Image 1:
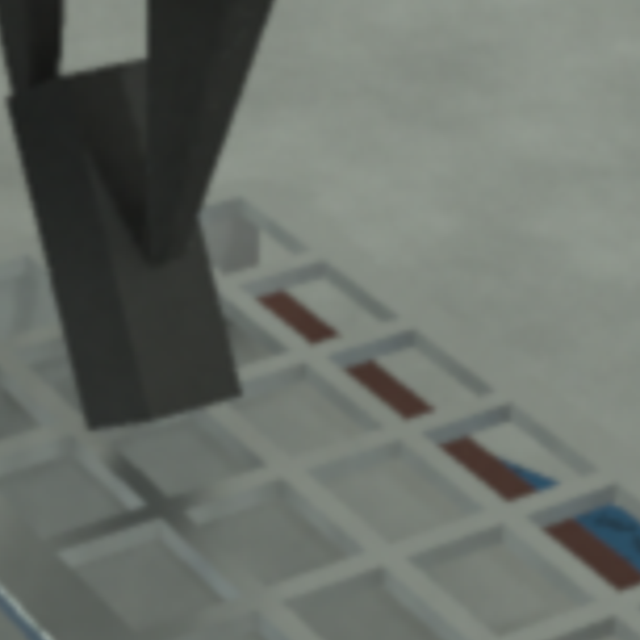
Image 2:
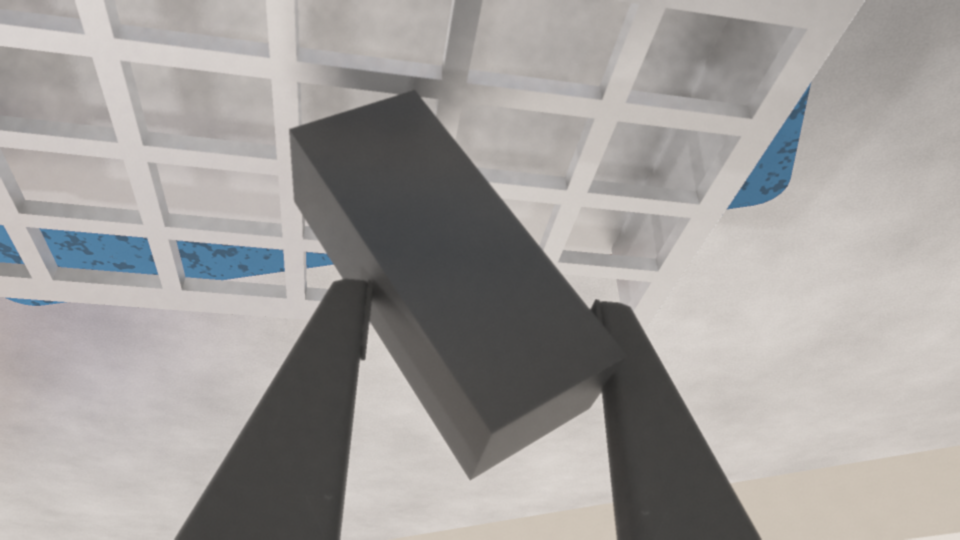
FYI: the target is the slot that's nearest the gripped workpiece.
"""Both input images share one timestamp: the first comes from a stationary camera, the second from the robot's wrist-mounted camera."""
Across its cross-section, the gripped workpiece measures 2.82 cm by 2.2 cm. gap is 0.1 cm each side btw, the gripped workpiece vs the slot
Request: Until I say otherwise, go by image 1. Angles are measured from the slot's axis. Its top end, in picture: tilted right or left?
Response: left
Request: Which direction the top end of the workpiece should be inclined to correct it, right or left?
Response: It should be inclined to the right.
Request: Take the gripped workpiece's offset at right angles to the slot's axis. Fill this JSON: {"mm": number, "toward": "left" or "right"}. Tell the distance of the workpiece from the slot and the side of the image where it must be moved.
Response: {"mm": 3.5, "toward": "right"}
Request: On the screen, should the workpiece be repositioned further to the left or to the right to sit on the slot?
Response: It should be repositioned further to the right.
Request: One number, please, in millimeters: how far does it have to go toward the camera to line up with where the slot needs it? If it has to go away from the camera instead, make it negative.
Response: -4.9 mm
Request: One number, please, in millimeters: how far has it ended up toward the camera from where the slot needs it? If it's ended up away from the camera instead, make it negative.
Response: +4.9 mm
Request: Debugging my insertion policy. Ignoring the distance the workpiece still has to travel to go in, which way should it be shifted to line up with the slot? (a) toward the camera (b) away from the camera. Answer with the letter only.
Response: b
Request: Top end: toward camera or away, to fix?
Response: toward
